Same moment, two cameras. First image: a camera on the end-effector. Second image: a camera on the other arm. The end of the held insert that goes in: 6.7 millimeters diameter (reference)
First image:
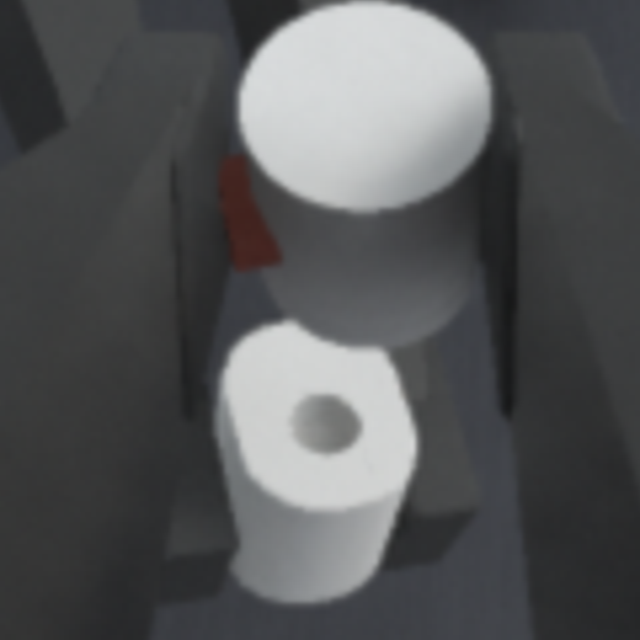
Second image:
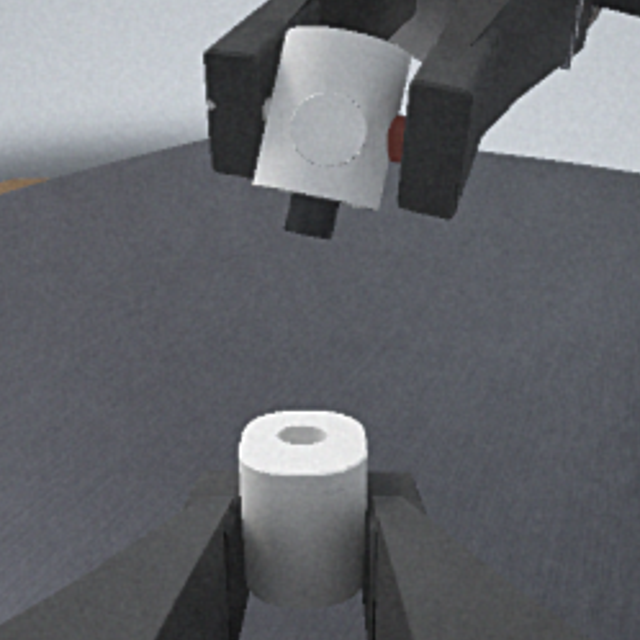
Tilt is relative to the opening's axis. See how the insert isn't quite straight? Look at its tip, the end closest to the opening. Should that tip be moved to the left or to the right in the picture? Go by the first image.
Left
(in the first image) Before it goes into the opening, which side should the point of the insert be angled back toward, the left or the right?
It should be angled back toward the left.
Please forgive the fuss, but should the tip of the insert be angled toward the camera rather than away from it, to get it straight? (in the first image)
Yes
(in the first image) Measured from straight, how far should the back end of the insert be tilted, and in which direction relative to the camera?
12°, away from the camera
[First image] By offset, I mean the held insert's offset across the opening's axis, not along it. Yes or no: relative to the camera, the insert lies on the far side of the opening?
No
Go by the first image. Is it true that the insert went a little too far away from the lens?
No
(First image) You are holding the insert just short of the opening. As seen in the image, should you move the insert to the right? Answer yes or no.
No
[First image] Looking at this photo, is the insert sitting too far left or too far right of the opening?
It's sitting too far right.
